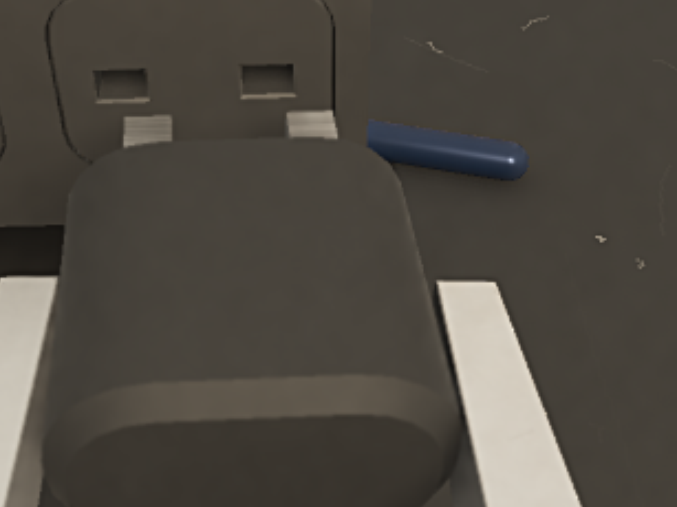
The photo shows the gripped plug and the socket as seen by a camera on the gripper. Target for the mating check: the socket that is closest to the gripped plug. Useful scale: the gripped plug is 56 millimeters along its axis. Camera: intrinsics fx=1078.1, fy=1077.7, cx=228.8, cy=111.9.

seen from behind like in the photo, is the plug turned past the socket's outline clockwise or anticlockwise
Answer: clockwise
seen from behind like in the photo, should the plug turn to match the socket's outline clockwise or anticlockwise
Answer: anticlockwise
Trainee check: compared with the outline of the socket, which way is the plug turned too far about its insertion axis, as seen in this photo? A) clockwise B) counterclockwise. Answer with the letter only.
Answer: A
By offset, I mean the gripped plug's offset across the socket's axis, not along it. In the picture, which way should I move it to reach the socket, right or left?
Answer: left
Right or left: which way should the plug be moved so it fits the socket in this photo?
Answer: left
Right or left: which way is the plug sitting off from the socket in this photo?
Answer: right
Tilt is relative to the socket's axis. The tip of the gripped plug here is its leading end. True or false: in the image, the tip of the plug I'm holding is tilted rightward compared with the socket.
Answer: False
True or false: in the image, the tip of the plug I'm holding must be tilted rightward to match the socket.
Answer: True
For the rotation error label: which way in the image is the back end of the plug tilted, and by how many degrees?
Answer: Right, 4°
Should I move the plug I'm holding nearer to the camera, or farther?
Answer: I should move it farther.
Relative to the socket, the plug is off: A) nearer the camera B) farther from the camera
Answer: A
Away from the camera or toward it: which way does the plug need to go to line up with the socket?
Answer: away
